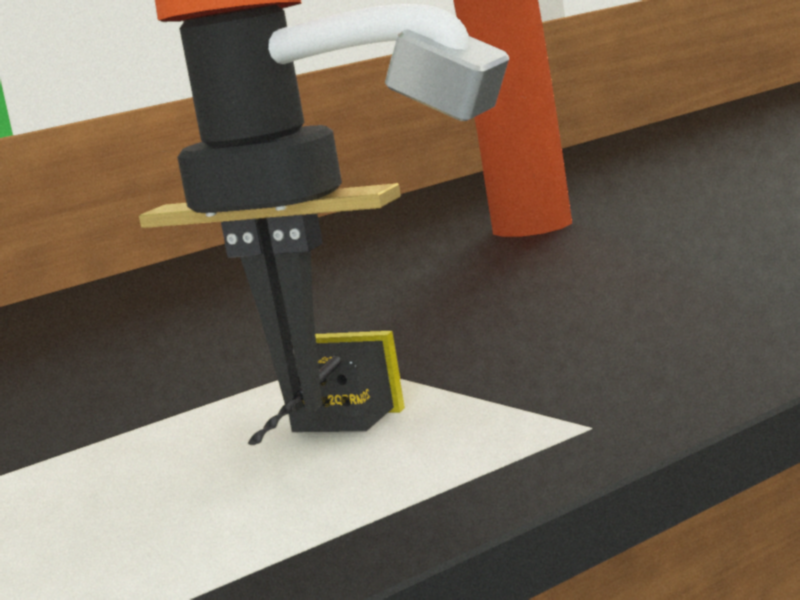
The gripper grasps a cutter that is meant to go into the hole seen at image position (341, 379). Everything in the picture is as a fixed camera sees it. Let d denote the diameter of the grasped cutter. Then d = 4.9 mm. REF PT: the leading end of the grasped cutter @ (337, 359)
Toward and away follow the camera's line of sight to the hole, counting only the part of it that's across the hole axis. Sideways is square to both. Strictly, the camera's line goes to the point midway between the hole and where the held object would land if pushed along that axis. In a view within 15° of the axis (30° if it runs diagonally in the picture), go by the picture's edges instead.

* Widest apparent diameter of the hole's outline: 11 px
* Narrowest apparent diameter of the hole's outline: 10 px
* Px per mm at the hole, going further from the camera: 1.8
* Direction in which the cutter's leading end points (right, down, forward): [0.46, -0.45, 0.77]
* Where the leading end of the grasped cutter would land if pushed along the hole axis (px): (337, 359)
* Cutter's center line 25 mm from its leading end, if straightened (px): (313, 377)
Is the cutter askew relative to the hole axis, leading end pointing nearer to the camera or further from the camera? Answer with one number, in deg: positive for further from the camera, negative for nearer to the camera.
-11
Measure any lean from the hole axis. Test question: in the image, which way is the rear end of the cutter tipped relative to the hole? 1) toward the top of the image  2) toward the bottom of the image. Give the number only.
2
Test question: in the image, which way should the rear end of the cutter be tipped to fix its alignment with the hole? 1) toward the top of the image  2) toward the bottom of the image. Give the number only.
1
